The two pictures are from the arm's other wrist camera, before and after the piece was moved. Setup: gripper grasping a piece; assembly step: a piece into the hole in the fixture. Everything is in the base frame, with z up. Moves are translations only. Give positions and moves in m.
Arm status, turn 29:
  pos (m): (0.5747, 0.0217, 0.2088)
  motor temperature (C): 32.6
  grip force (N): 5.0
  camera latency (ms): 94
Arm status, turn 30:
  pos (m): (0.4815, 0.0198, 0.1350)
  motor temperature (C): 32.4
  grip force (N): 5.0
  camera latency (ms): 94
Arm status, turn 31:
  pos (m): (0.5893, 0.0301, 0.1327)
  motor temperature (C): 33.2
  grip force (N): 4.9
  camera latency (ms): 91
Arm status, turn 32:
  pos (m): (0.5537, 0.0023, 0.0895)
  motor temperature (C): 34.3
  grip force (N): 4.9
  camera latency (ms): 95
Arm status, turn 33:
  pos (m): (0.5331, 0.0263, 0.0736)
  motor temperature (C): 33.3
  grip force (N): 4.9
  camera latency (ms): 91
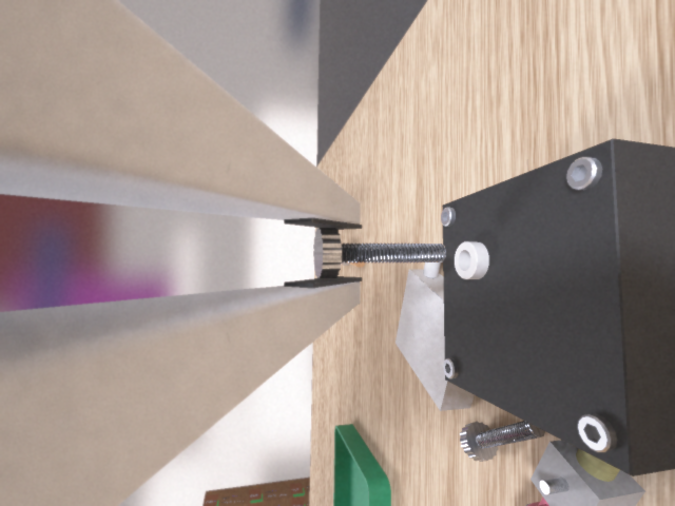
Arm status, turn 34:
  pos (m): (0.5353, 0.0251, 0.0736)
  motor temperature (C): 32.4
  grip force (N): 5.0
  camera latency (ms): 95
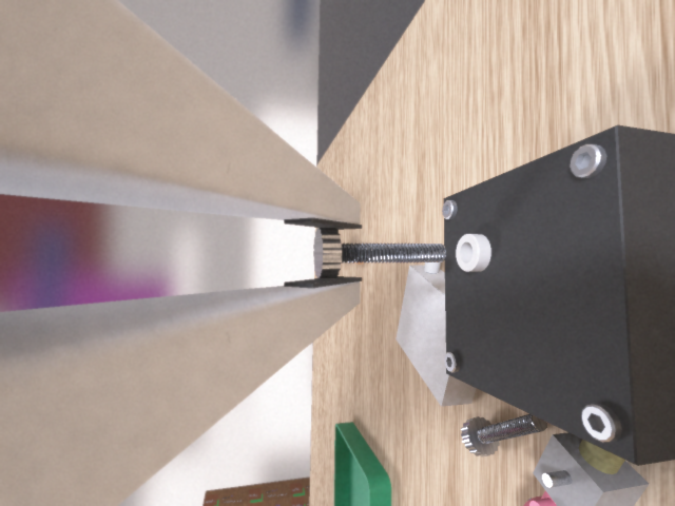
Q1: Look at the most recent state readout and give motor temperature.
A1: 32.4 C
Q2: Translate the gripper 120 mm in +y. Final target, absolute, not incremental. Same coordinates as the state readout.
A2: (0.5353, 0.1451, 0.0736)
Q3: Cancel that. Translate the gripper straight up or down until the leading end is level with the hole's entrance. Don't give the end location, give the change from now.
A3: (0.0000, 0.0000, -0.0070)
